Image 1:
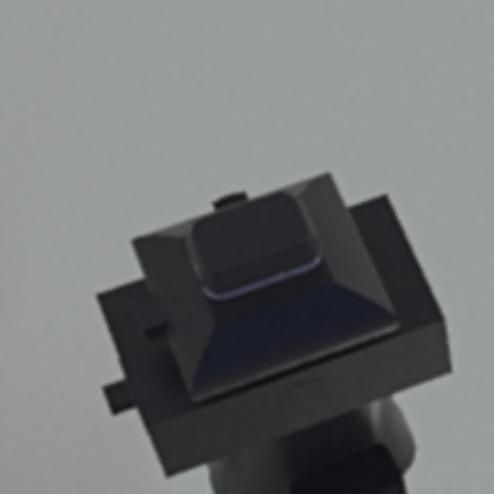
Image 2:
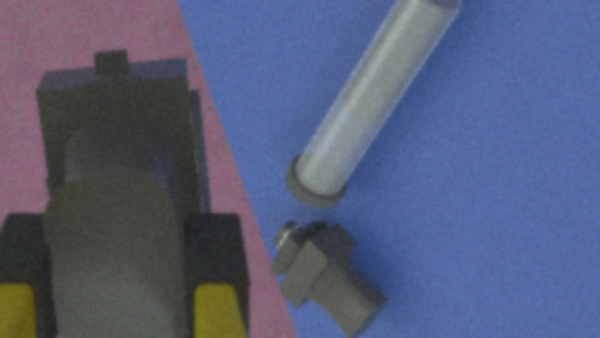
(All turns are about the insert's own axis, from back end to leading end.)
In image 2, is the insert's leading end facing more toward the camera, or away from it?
away
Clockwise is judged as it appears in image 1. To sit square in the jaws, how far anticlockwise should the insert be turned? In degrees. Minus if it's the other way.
6.0
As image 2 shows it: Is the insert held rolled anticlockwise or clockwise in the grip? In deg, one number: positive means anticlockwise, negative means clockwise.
6.0
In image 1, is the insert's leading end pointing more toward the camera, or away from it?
toward
